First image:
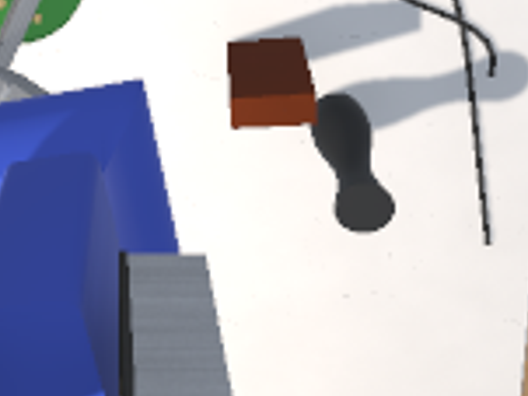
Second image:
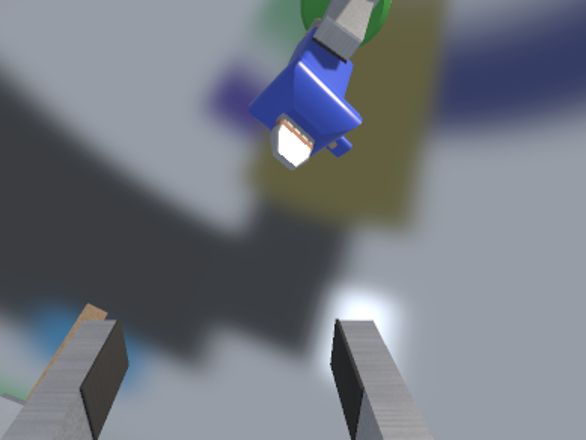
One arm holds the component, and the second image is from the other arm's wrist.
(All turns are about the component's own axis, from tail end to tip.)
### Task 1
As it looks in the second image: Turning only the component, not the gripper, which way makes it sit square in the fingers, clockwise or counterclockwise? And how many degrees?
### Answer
12.1° counterclockwise
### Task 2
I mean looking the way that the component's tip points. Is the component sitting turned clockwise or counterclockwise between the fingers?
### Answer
counterclockwise
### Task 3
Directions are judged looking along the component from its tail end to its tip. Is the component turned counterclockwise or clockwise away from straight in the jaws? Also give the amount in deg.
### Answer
12.1° counterclockwise
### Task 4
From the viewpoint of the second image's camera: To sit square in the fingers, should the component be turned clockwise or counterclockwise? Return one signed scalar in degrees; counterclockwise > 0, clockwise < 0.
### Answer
12.1
